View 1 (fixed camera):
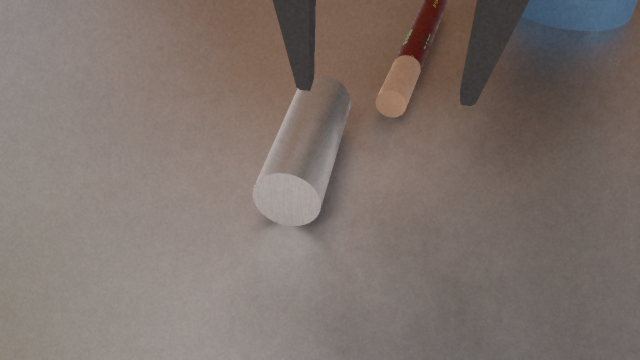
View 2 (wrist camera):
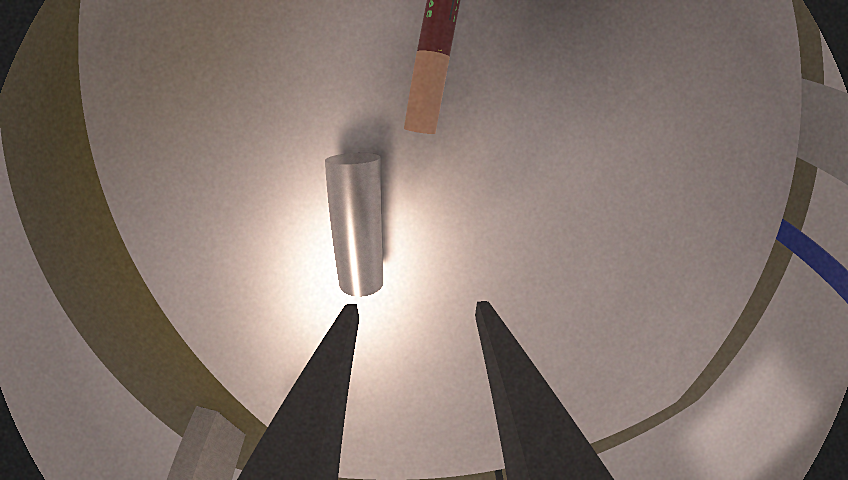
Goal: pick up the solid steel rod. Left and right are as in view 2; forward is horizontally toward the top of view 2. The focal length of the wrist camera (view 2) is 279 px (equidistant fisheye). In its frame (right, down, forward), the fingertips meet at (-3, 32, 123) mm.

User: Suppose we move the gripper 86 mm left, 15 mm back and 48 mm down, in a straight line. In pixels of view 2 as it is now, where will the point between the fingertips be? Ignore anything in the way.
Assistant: (287, 275)

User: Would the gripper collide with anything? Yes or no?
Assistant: Yes

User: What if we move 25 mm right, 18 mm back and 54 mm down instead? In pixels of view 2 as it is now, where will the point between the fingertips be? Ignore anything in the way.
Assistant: (454, 273)

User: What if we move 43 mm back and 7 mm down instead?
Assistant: (418, 355)

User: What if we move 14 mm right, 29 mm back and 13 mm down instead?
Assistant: (443, 330)

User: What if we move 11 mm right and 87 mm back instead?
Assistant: (436, 401)

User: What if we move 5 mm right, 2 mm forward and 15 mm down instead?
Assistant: (426, 286)

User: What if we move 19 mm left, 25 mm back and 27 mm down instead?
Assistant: (383, 309)

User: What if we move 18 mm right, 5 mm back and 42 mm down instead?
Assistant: (446, 265)

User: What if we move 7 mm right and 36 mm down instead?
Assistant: (428, 266)
